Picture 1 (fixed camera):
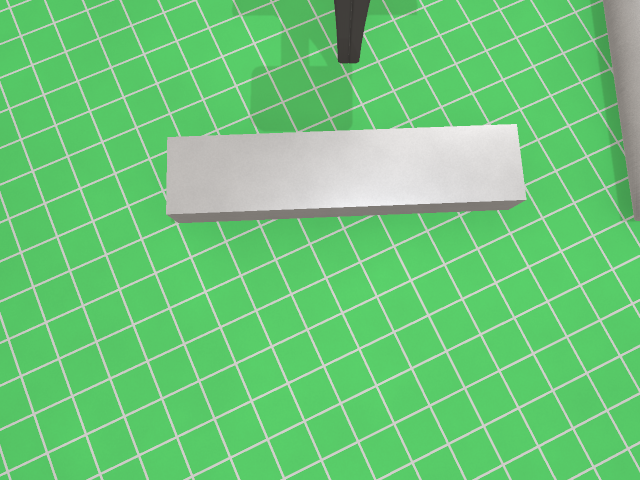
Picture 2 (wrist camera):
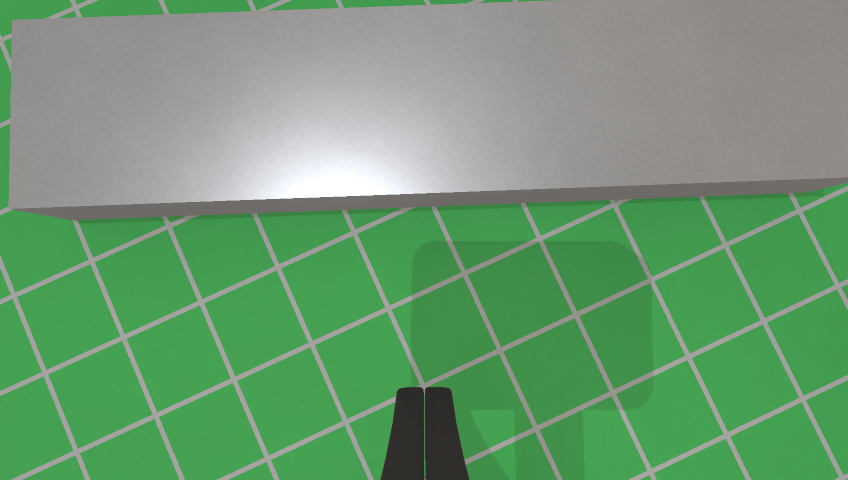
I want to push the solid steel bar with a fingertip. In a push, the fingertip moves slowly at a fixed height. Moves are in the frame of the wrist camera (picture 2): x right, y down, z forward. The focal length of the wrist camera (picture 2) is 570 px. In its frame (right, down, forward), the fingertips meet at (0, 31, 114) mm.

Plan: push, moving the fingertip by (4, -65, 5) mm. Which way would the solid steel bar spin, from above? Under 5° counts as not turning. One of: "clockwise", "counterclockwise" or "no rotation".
no rotation
